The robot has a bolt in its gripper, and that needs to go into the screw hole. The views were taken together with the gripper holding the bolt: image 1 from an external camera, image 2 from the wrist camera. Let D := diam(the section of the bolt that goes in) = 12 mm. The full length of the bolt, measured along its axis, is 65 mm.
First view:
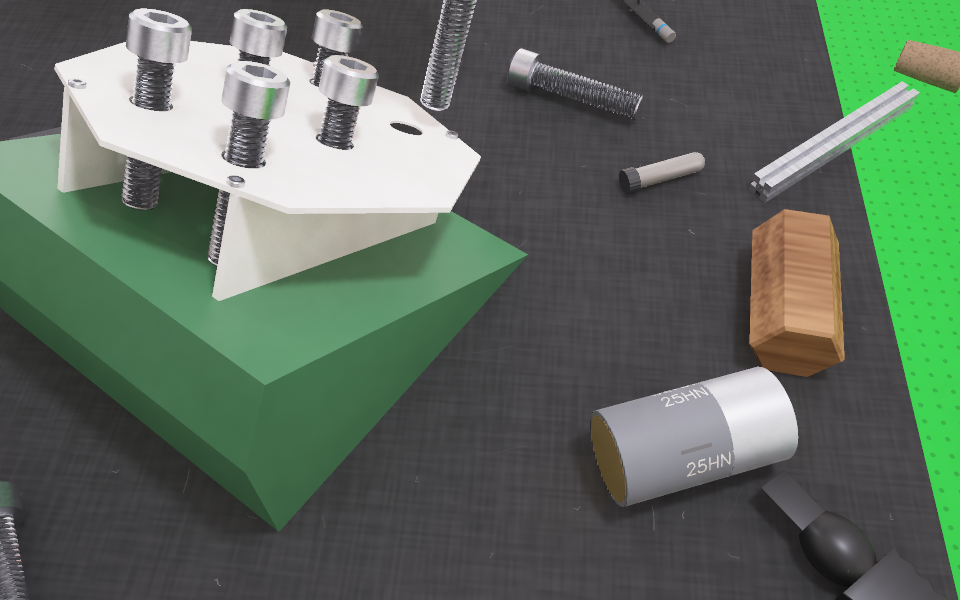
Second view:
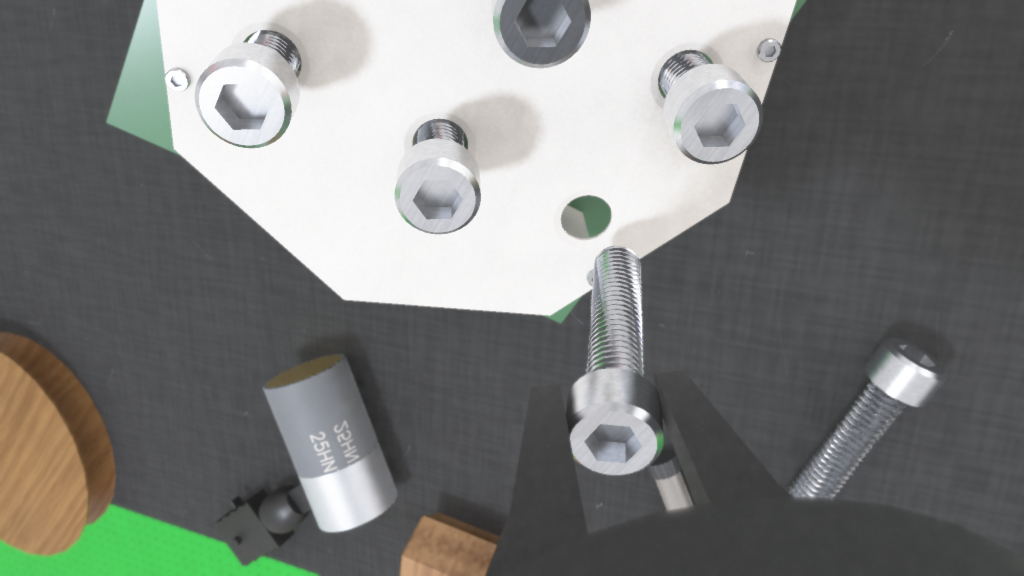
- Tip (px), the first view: (434, 103)
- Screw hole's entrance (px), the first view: (407, 125)
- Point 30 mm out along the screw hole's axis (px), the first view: (427, 51)
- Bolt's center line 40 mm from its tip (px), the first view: (458, 6)
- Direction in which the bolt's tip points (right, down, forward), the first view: [-0.25, 0.74, 0.63]
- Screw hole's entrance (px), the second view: (587, 220)
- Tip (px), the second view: (617, 264)
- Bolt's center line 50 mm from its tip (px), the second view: (614, 391)
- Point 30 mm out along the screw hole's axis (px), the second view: (604, 285)
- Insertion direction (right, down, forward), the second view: [-0.05, -0.57, 0.82]
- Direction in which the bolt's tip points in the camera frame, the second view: [0.13, -0.54, 0.83]
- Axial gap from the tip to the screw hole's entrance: 10 mm
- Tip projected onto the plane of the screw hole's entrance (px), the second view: (611, 244)
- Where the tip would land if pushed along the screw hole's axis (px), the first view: (427, 126)

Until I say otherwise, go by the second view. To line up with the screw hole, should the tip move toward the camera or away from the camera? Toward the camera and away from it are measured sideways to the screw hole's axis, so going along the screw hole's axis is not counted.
Toward

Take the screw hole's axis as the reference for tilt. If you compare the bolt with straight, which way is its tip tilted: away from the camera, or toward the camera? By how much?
Away from the camera, 5 degrees

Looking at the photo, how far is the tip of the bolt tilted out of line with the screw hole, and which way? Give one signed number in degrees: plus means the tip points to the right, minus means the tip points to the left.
9°

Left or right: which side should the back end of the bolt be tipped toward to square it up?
Right
